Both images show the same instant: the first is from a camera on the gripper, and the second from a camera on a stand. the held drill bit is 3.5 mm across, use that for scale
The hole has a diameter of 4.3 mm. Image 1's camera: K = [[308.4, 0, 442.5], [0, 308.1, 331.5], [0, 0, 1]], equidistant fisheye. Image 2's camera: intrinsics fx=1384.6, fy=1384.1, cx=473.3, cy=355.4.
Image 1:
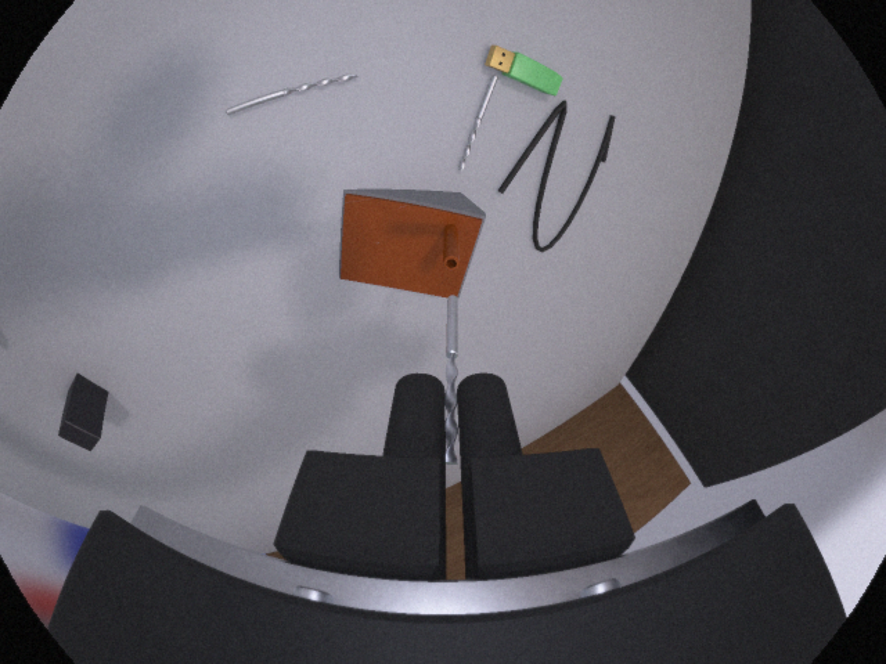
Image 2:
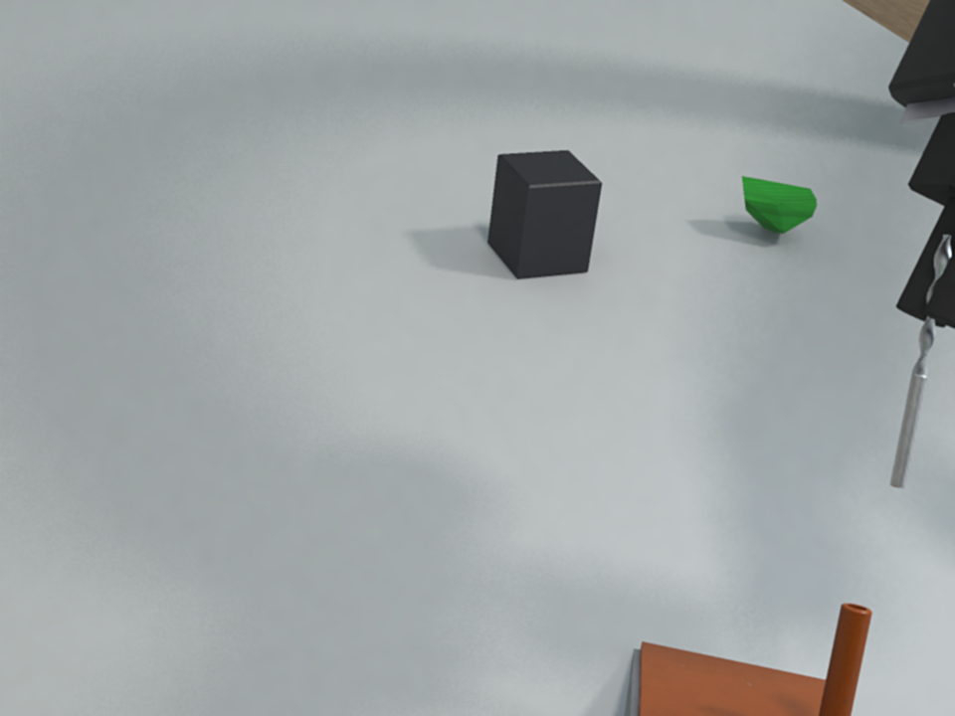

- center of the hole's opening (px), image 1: [451, 263]
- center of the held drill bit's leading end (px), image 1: [452, 298]
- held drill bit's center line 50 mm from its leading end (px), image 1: [450, 436]
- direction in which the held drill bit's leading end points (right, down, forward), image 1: [0.03, -0.70, 0.72]
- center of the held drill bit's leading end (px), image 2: [897, 487]
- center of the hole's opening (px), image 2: [856, 607]
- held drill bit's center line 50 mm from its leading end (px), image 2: [941, 265]
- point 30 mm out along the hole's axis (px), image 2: [883, 476]
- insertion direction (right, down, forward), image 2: [-0.17, 0.98, 0.09]
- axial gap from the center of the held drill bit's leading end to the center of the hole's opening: 28.2 mm
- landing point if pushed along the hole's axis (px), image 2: [872, 609]
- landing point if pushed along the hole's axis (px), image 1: [451, 256]
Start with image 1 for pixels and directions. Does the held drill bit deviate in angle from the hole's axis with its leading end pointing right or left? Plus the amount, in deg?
right, 1°
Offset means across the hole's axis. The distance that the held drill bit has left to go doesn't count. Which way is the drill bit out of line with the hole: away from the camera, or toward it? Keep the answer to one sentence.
It is out of line toward the camera.
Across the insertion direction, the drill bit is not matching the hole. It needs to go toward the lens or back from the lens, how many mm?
Back from the lens, 3.5 mm.
